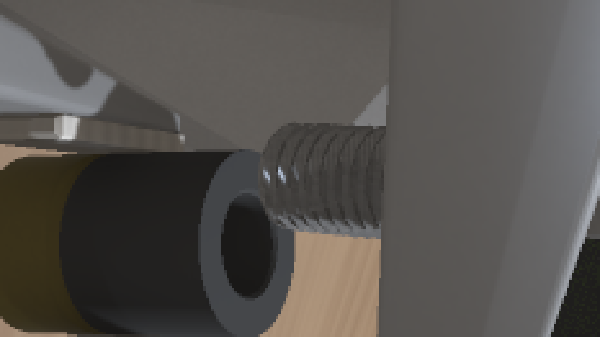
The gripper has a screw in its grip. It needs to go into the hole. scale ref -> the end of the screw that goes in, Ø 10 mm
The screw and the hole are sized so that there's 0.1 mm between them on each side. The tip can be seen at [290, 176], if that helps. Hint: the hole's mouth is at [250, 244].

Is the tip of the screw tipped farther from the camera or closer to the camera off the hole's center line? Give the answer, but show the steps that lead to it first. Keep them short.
If it were straight, the screw would be seen about 62° from end-on
It's seen about 51° from end-on
Its back end leans 62 - 51 = 11° closer to the camera, so its tip points farther from the camera
So: farther
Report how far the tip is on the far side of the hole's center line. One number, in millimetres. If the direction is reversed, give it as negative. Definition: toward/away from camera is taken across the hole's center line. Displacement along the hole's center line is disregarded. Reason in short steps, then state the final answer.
Tip at [290, 176], hole at [250, 244]
Gap along the axis ≈ 7.8 mm
Pushed straight in, it lands at [215, 178]
Its miss has a component of 34.6 px closer to the camera
Scale that way ≈ 5.39 px/mm
Offset = 34.6 / 5.39 = 6.4 mm
So: -6.4
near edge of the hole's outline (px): [223, 245]
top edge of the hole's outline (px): [250, 192]
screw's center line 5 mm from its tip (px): [334, 179]
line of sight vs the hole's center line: 60°
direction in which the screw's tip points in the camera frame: [-0.87, -0.08, 0.48]
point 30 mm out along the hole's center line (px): [544, 244]
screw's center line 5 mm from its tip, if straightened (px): [340, 175]
